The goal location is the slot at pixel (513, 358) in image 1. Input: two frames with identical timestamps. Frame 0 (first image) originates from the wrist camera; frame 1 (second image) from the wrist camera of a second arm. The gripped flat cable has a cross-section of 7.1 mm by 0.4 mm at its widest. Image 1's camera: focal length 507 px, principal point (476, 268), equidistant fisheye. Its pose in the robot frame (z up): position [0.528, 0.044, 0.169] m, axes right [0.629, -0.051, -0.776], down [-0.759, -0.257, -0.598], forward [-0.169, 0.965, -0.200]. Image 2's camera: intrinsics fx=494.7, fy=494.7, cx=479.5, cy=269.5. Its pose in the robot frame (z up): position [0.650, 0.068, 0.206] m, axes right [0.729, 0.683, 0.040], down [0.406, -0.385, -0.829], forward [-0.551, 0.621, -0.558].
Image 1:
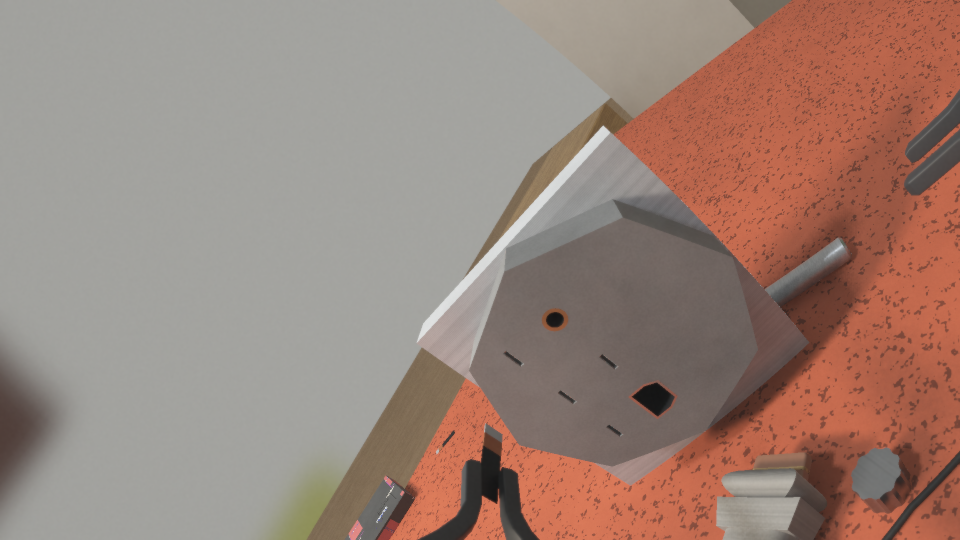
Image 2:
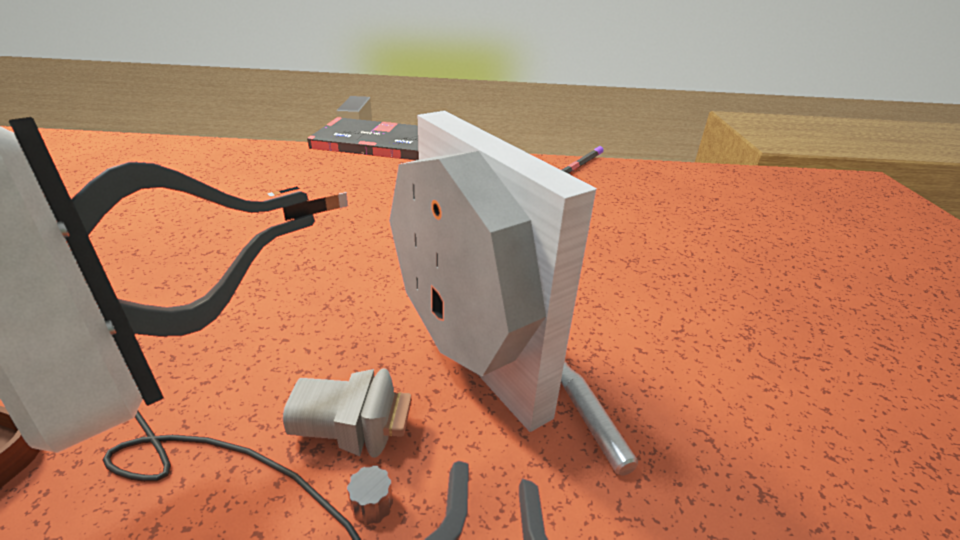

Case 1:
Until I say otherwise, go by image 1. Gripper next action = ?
Move the gripped flat cable 5.0 mm to the right and 7.4 mm nearer to the camera. Then push it straight in.
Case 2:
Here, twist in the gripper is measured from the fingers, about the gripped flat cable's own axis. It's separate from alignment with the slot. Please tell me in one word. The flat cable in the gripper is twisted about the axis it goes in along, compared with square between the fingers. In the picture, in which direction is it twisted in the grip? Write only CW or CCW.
CW
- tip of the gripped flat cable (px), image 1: (493, 429)
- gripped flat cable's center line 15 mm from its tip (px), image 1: (490, 463)
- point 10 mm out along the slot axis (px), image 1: (512, 375)
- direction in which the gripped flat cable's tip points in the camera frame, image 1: [0.09, -0.41, 0.91]
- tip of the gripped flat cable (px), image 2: (347, 199)
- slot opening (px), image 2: (413, 191)
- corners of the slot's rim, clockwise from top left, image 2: (412, 183), (414, 184), (414, 200), (413, 199)
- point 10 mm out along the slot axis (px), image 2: (394, 196)
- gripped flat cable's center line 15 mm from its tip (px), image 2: (315, 206)
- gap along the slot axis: 29.3 mm
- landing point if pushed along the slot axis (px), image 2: (405, 186)
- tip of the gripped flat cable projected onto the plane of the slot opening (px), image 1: (498, 374)
